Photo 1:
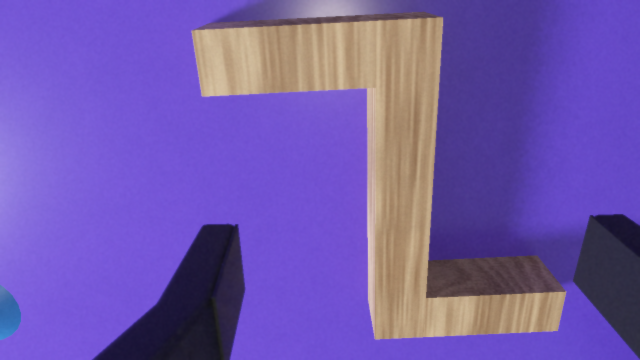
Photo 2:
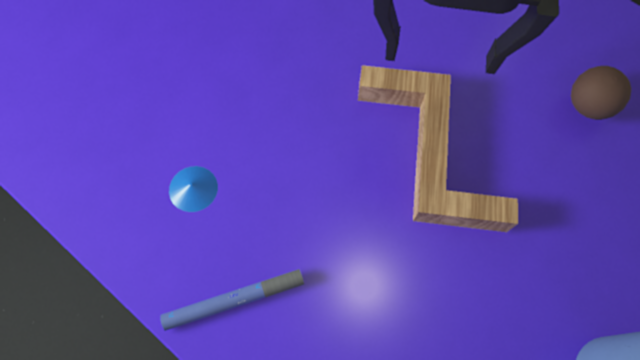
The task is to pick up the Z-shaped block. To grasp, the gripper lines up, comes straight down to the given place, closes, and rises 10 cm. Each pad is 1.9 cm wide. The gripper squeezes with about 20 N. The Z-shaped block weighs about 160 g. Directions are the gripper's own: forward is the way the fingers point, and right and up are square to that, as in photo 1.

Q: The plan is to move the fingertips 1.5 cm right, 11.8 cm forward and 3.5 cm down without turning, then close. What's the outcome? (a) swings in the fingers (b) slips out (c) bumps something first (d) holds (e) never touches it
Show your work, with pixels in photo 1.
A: Open fingertips: (310, 182) and (468, 179)
Their height above the table: 0.7 cm
Way in: clear.
The fingers overlap it by 2.6 cm from their tips.
Width at the pads: 2.5 cm
Once gripped, the pads press on it head-on.
Weight: about 160 g
Center of mass: (397, 189), 0.0 cm horizontally from the middle of where it's gripped
The pads can hold that.
Answer: d

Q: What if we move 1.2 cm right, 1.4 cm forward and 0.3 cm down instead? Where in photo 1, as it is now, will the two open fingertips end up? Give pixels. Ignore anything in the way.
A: (295, 238) and (594, 230)

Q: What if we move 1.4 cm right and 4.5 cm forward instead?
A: (304, 179) and (549, 173)

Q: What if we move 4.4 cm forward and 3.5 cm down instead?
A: (268, 271) and (493, 265)

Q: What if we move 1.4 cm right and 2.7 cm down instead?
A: (305, 343) and (611, 335)
